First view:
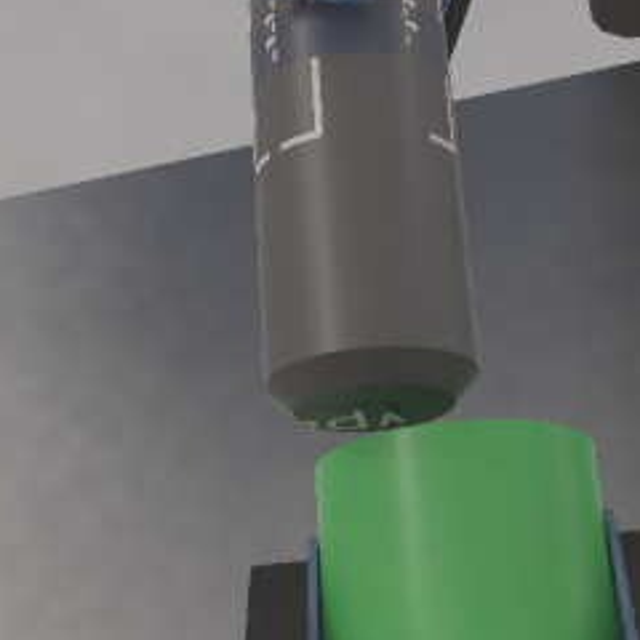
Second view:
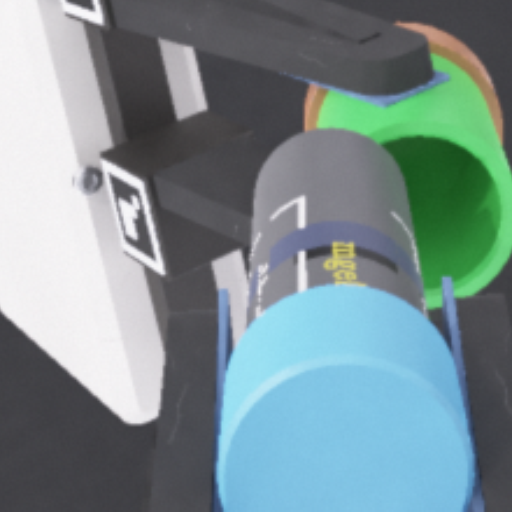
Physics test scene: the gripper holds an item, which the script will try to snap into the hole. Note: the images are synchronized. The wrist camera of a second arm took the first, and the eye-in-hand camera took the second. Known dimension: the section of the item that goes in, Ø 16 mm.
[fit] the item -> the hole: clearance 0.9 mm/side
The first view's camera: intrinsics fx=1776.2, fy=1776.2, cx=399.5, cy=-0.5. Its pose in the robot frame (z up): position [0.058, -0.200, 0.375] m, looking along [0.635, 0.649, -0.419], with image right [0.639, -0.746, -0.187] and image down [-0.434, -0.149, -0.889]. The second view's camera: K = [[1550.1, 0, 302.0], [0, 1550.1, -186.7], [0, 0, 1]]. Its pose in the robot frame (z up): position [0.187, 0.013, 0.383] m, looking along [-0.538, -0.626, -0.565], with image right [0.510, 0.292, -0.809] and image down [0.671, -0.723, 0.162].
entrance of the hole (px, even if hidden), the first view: (454, 460)
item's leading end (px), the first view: (374, 408)
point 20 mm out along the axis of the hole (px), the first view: (432, 219)
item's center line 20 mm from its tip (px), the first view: (356, 159)
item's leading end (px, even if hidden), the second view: (330, 192)
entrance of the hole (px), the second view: (420, 215)
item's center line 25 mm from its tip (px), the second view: (336, 302)
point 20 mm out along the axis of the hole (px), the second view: (436, 302)
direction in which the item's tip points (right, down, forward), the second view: [0.00, -0.16, 0.99]
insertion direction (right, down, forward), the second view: [0.00, -0.16, 0.99]
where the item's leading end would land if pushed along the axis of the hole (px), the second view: (329, 185)
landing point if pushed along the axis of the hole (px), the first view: (376, 435)
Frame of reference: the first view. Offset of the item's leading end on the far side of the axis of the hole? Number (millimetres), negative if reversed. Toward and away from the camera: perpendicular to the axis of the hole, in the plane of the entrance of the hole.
-8.7
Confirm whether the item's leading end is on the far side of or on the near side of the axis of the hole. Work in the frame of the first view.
near side
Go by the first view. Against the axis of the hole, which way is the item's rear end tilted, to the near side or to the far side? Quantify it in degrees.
0°
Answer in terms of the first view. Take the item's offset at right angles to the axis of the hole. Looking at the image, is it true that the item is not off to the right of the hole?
Yes
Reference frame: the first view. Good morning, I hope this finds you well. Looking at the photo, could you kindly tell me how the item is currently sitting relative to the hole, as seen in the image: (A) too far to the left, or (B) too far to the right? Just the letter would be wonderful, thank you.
A
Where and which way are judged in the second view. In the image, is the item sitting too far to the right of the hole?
No
